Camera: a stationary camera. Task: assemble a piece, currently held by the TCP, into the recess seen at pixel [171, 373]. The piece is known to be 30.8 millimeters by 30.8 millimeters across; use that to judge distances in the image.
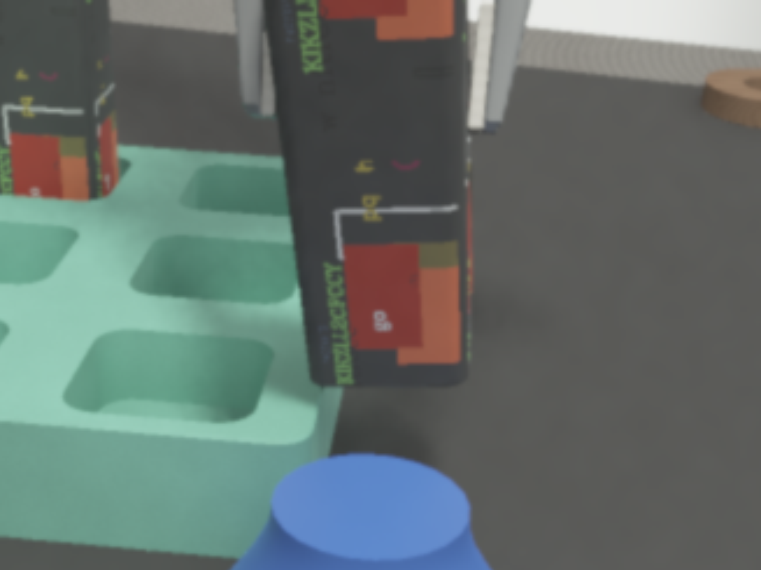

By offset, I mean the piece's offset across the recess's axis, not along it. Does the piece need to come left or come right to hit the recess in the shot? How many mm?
Left, 44 mm
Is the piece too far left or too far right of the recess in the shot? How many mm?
Right, 44 mm
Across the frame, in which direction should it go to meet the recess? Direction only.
left
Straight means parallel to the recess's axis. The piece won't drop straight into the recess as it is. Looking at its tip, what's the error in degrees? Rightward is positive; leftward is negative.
+7°
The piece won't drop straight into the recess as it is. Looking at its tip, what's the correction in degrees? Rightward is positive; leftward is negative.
-7°
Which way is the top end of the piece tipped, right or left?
It's tipped left.
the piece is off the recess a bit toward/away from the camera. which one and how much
toward, 2 mm
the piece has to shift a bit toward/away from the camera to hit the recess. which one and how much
away, 2 mm
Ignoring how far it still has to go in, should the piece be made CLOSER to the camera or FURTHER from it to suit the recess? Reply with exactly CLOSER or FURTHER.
FURTHER
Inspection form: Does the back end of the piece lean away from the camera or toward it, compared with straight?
The back end leans 12° toward the camera.
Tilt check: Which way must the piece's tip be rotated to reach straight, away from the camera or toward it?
The tip must be rotated 12° toward the camera.
